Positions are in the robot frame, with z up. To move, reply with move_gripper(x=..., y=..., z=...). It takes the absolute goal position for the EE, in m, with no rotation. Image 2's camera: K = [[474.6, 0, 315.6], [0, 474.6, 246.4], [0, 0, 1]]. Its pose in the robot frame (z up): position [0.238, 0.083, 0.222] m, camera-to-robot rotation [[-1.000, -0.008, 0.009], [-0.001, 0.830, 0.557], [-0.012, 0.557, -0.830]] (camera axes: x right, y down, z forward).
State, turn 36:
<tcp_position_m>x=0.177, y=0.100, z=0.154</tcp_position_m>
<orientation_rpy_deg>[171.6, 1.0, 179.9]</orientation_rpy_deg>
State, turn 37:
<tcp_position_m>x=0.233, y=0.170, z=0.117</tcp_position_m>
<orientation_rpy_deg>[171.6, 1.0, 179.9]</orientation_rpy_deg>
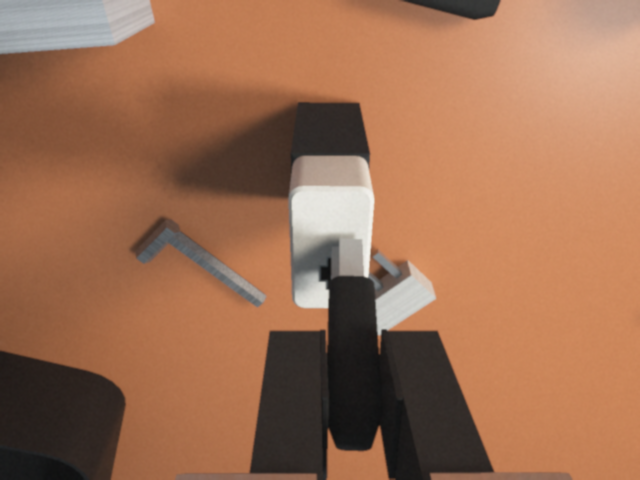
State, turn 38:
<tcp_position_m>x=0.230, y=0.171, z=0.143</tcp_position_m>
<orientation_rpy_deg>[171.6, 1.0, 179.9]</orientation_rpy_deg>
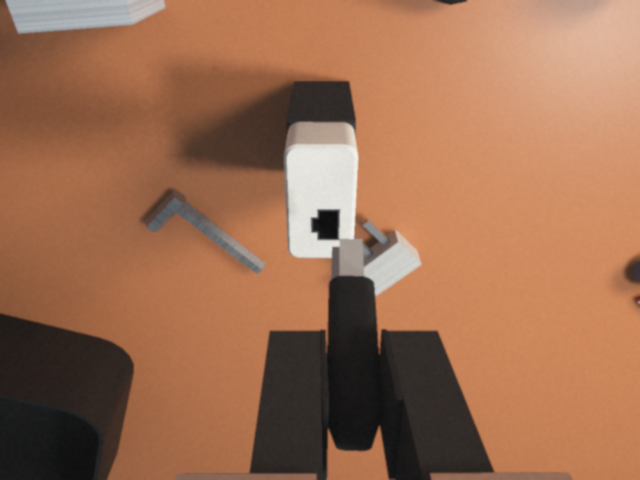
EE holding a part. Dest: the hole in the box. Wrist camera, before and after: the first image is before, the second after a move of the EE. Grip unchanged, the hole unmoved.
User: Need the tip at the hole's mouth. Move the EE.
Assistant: move_gripper(x=0.236, y=0.178, z=0.115)
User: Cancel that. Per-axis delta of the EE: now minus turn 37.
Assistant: x=-0.003, y=0.001, z=0.026
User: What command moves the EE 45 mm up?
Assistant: move_gripper(x=0.230, y=0.171, z=0.188)
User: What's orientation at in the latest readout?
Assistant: [171.6, 1.0, 179.9]
